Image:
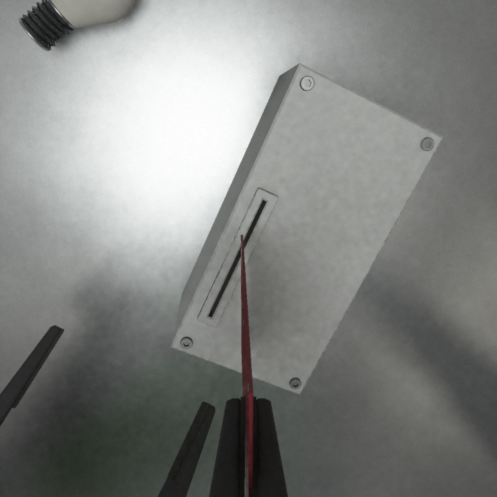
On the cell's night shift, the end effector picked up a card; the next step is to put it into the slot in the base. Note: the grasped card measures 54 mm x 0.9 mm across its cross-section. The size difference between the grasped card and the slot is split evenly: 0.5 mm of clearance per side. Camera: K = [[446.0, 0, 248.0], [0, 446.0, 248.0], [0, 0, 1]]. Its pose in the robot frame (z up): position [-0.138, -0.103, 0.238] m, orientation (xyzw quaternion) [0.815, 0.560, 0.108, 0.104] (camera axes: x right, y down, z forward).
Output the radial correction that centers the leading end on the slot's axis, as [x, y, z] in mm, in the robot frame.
[-12.2, 2.5, 0.0]

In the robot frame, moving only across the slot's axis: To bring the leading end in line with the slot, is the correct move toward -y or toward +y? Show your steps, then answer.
Move to the right ≈ -0.7 mm, along [0.26, 0.97, 0.00]
Move further from the camera ≈ -12.4 mm, along [0.97, -0.26, 0.00]
y: -0.7 × 0.97 + -12.4 × -0.26 = 2.5 mm
Answer: +y

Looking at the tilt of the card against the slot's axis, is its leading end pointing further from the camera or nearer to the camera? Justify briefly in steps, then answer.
If it were straight, the card would be seen about 23° from end-on
It's seen about 30° from end-on
Its tail end leans 30 - 23 = 7° further from the camera, so its leading end points nearer to the camera
Answer: nearer

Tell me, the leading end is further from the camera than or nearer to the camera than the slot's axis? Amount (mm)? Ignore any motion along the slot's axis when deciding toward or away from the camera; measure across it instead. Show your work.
Leading end at (242, 297), slot at (236, 261)
Gap along the axis ≈ 8.8 mm
Pushed straight in, it lands at (241, 289)
Its miss has a component of 28.2 px further from the camera
Scale that way ≈ 2.27 px/mm
Offset = 28.2 / 2.27 = 12.4 mm
Answer: further, 12.4 mm

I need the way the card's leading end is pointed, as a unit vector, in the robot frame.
[-0.10, 0.06, -0.99]

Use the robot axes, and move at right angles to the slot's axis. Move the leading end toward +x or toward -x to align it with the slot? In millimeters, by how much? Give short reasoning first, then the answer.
Move to the right ≈ -0.7 mm, along [0.26, 0.97, 0.00]
Move further from the camera ≈ -12.4 mm, along [0.97, -0.26, 0.00]
x: -0.7 × 0.26 + -12.4 × 0.97 = -12.2 mm
Answer: -x, 12.2 mm

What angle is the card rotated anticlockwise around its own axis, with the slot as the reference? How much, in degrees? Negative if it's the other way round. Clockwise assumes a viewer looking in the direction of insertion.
25

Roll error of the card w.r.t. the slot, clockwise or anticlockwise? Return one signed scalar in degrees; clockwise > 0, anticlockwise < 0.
-25

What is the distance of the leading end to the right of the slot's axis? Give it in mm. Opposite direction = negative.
0.7

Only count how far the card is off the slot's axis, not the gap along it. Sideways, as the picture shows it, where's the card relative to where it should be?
Too far right

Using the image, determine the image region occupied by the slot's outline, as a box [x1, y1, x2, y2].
[208, 201, 266, 317]

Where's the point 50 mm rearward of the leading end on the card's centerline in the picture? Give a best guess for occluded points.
(245, 381)

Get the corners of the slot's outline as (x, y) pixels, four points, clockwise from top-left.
(262, 201), (266, 203), (212, 317), (208, 315)

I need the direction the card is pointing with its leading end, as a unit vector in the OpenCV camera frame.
[-0.03, -0.40, 0.92]

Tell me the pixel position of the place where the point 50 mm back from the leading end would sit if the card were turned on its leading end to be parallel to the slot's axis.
(249, 365)
